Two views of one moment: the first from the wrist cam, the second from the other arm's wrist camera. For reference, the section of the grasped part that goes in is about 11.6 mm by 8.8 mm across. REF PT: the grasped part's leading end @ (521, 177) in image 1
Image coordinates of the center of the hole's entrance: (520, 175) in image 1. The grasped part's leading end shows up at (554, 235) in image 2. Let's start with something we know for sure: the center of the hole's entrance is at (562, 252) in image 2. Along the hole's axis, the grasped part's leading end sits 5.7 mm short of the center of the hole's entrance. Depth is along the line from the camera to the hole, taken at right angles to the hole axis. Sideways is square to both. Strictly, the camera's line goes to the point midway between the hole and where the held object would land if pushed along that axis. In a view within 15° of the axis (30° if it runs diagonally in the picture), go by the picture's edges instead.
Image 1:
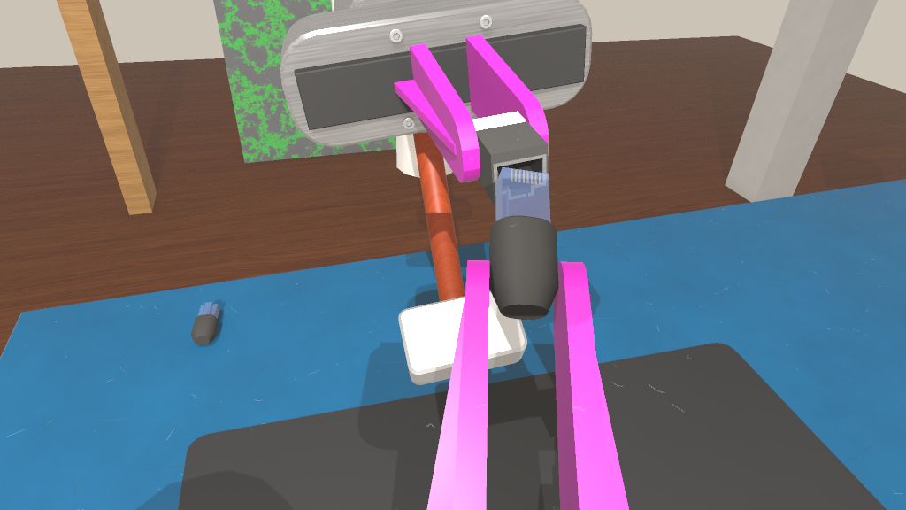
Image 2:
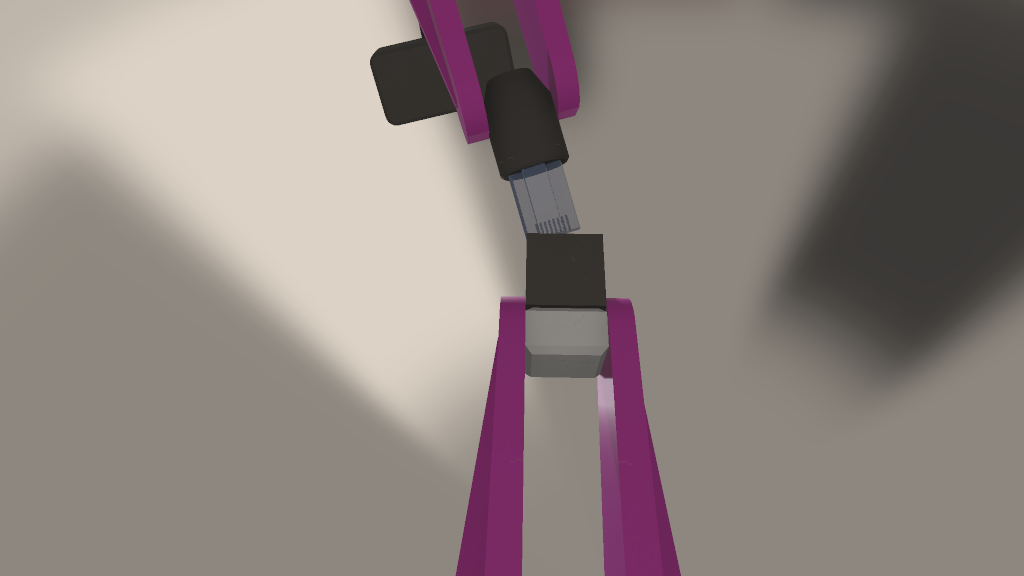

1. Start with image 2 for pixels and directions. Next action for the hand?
Swing the grasped part's tail end 15° right and 28° to the far side, pivoting on its tip. Twist it 12° counterclockwise, as seen from its tail end. Shift the grasped part 1.7 mm right and 2.3 mm to the near side. Then guide it straight in.
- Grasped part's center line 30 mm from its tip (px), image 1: (523, 287)
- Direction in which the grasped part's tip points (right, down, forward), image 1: [0.04, -0.88, 0.47]
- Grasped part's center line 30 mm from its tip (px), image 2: (516, 104)
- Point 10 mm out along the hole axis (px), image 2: (561, 213)
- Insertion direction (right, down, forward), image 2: [-0.02, 0.88, -0.47]
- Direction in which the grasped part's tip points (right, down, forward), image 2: [0.28, 0.96, -0.02]
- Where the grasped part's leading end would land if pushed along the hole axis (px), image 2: (554, 258)
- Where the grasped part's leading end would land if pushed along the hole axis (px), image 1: (514, 167)
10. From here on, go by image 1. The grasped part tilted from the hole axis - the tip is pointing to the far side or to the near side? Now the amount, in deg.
Near side, 15°
